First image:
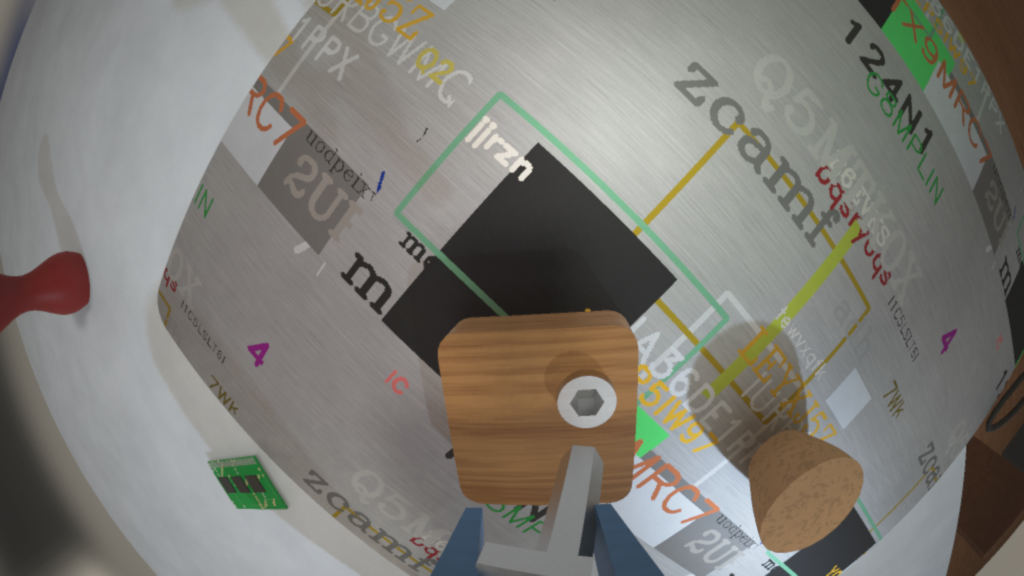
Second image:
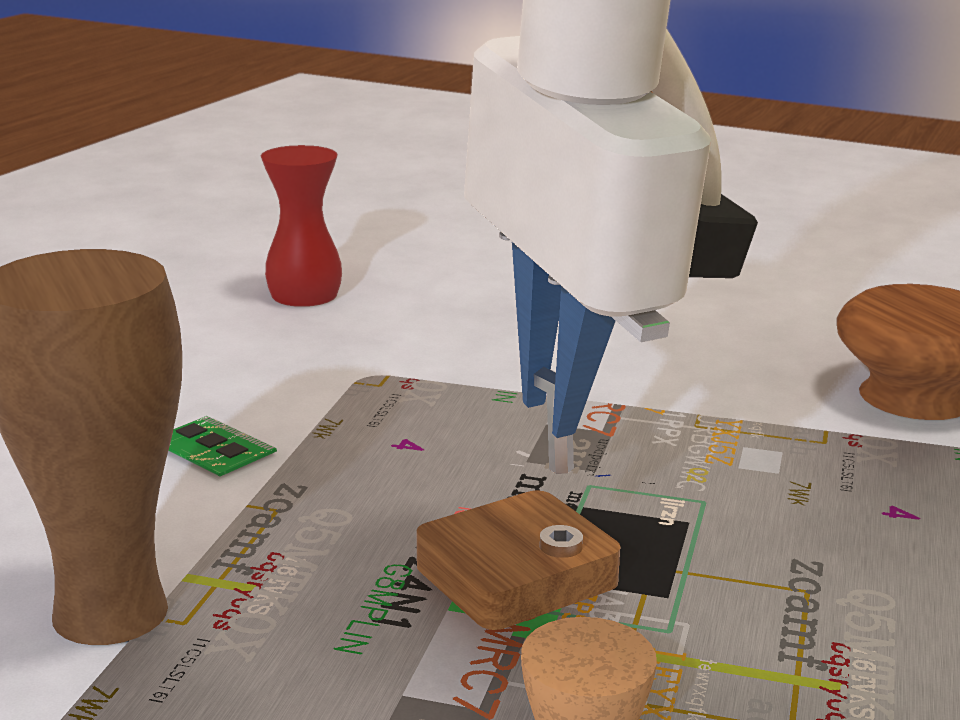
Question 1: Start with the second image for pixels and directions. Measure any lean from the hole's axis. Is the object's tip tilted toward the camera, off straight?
Yes.
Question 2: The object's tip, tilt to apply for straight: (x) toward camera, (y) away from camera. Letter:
y
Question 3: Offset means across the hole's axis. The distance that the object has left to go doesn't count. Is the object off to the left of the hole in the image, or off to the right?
It's off to the left.
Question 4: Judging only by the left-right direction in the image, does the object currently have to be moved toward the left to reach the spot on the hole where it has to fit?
No
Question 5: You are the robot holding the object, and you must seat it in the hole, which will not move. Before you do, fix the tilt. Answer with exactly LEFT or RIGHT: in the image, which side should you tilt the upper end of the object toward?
RIGHT
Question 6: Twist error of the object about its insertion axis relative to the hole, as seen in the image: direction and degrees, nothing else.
clockwise 5°
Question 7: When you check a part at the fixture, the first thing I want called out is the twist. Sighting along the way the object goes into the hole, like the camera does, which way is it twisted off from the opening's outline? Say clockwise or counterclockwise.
clockwise
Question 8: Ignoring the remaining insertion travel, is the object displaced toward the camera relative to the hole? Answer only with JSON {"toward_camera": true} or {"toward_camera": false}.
{"toward_camera": false}
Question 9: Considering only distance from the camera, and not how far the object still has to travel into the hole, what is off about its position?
It is too far from the camera
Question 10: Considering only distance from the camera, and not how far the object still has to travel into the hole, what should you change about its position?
Move it closer to the camera
